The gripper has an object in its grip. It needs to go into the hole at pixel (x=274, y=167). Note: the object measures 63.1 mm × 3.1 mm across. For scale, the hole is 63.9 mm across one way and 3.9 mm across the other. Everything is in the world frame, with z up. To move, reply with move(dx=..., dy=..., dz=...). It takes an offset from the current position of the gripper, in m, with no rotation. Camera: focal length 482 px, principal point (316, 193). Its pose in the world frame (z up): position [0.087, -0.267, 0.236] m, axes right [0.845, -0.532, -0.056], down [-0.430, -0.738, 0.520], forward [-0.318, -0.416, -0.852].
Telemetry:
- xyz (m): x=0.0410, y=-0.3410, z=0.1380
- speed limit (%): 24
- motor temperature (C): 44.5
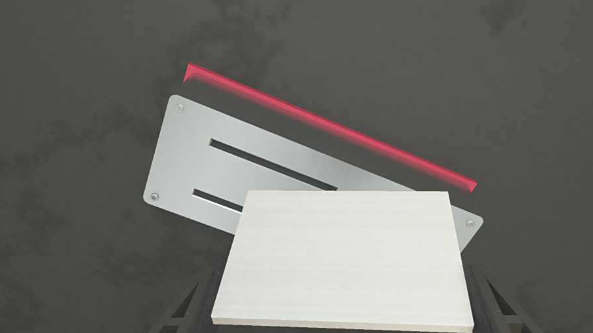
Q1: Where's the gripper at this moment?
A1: x=0.0410, y=-0.3410, z=0.1380
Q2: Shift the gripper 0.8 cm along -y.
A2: move(dx=0.0000, dy=-0.0080, dz=0.0000)
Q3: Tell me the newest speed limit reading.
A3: 24%
